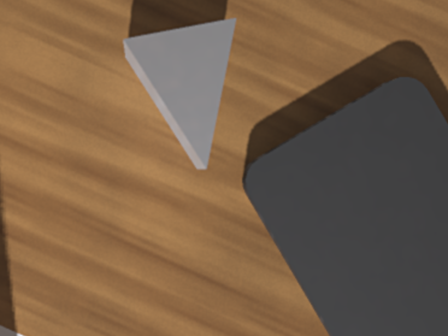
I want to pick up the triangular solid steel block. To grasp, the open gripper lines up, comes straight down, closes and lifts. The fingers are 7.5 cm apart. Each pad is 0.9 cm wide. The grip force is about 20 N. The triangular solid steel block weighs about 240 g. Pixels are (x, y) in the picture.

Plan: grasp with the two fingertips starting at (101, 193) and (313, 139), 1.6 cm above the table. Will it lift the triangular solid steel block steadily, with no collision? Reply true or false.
true
